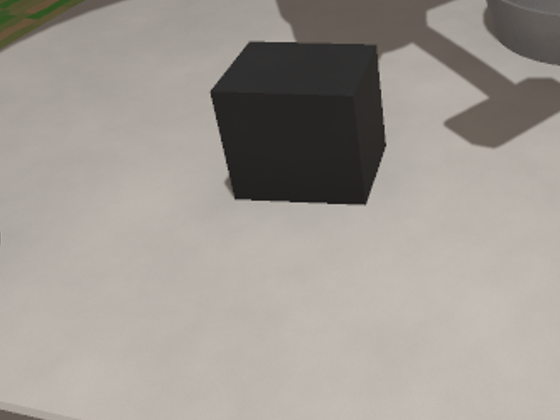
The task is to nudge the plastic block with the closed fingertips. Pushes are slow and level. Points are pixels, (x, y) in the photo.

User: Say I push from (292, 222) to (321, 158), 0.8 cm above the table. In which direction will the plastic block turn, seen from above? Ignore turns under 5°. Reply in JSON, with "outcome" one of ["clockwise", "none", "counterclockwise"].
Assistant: {"outcome": "counterclockwise"}
